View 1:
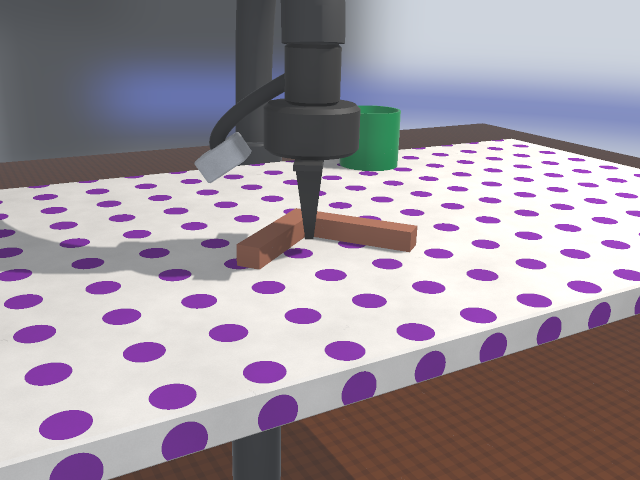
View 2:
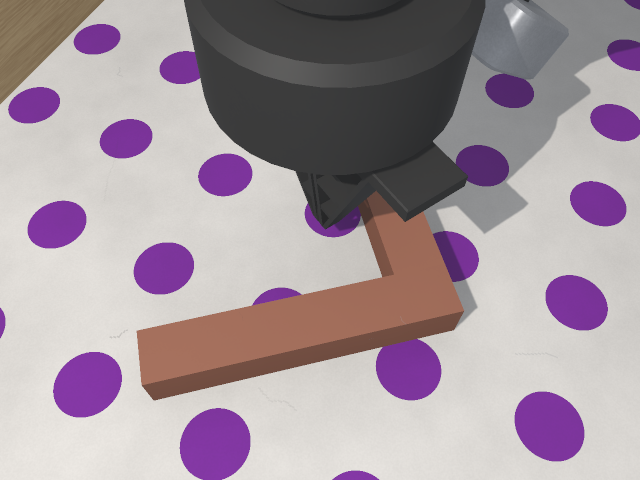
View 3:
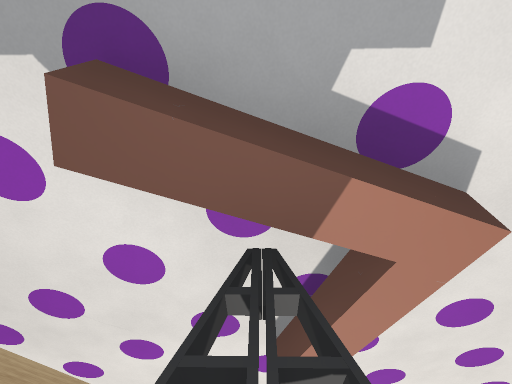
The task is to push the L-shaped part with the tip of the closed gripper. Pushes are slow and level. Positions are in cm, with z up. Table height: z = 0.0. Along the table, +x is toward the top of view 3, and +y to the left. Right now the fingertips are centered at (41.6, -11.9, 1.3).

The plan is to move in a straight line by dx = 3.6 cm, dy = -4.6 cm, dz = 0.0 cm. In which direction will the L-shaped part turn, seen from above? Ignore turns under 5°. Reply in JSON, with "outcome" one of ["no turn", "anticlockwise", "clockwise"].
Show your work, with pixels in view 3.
The push goes from (261, 255) to (431, 167).
In view 3, it goes mostly right.
The center of mass is at (318, 261). Projected to the push's height, it's at (320, 268).
The push's line passes above the center of mass.
Pushing right, above the center of mass, turns it clockwise.
Answer: {"outcome": "clockwise"}
